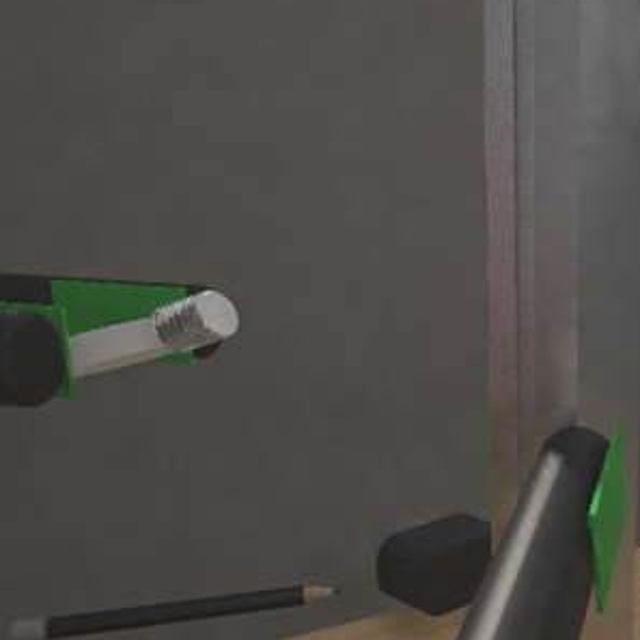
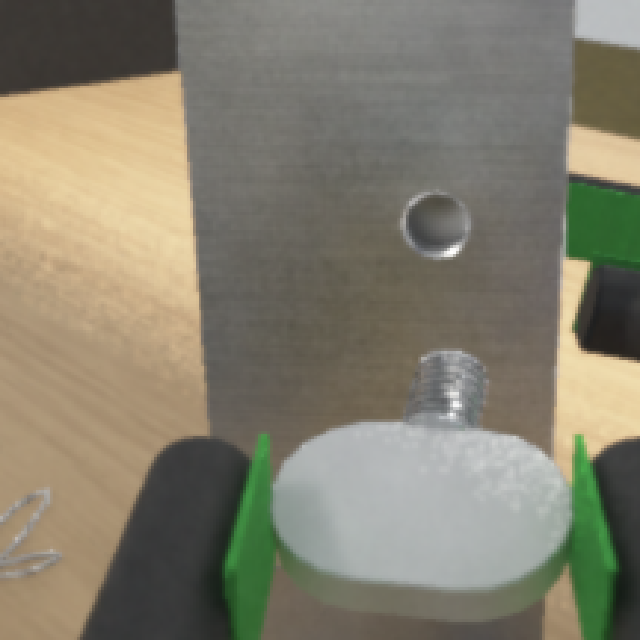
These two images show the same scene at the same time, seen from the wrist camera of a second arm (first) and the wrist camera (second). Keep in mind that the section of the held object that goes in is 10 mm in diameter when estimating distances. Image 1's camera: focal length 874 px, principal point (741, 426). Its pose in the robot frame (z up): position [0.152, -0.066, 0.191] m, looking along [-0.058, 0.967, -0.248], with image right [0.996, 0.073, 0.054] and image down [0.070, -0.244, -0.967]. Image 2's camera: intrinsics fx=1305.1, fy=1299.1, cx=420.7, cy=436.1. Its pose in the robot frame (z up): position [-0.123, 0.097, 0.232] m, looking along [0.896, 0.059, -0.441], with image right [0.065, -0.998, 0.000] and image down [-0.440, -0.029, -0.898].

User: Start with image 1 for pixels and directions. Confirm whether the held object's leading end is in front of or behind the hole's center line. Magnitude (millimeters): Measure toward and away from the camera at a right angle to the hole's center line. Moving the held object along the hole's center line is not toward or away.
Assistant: 4.6 mm in front

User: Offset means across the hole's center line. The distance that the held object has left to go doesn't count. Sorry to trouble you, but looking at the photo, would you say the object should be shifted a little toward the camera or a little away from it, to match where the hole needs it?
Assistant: away

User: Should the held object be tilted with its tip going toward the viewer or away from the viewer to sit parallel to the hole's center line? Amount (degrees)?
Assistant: 10° away

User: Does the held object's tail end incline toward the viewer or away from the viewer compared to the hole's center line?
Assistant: away

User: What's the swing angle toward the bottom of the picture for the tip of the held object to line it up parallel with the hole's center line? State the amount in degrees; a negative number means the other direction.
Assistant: +19

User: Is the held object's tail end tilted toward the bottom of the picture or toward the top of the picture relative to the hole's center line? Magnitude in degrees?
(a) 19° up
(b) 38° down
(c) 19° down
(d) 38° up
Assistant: c
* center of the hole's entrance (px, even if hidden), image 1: (525, 320)
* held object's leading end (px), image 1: (219, 313)
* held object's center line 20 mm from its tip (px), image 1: (143, 339)
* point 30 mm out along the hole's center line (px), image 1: (381, 311)
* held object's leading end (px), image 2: (452, 376)
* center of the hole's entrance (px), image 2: (436, 224)
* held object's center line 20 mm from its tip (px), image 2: (427, 489)
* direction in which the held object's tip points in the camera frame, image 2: [0.17, -0.72, 0.68]
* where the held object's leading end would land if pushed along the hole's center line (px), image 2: (464, 235)
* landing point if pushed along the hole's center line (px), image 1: (517, 332)

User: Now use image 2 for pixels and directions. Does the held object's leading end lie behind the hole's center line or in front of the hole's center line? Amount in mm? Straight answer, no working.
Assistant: 1.3 mm behind

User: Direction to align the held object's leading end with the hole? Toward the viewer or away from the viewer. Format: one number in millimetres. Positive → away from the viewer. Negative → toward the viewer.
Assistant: -1.3
